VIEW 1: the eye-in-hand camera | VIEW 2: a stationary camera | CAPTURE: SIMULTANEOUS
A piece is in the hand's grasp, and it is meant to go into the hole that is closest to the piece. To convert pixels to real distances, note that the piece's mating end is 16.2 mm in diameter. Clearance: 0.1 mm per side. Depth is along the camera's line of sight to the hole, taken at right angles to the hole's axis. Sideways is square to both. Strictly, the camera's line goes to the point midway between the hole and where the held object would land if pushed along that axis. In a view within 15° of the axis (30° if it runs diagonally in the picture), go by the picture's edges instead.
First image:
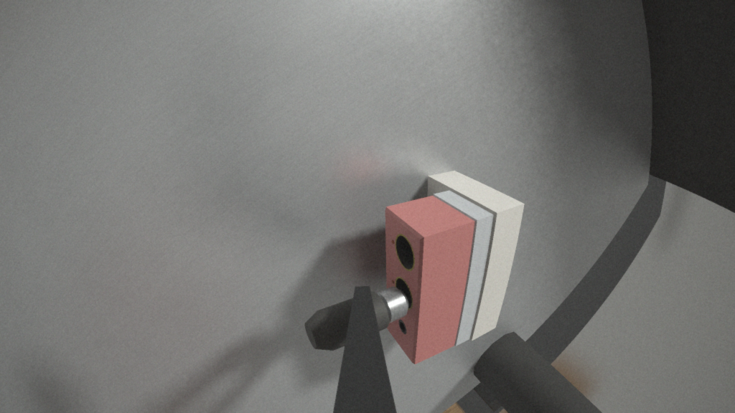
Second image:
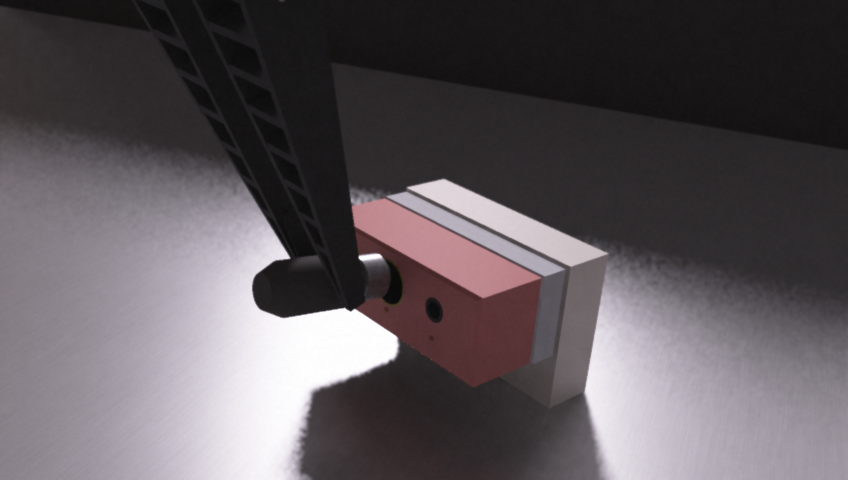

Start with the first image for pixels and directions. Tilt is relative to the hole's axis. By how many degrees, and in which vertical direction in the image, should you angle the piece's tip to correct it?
2.7° down
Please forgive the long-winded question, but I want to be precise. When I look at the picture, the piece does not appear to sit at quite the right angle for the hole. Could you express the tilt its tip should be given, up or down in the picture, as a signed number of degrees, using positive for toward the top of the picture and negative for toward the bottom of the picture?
-2.7°
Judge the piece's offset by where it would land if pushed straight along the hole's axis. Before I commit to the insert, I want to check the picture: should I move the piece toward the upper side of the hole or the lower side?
Move it toward the upper side in the picture.
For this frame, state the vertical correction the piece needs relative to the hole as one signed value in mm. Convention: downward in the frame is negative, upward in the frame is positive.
+2.8 mm
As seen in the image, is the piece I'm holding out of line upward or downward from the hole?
downward
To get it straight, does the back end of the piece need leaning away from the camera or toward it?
Away from the camera
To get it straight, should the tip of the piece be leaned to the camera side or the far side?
Lean it 6.4° to the camera side.
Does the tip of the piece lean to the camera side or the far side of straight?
It leans to the far side, by 6.4°.
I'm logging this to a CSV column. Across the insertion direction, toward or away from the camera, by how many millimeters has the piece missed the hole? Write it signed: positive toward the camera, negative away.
2.8
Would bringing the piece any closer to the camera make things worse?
Yes
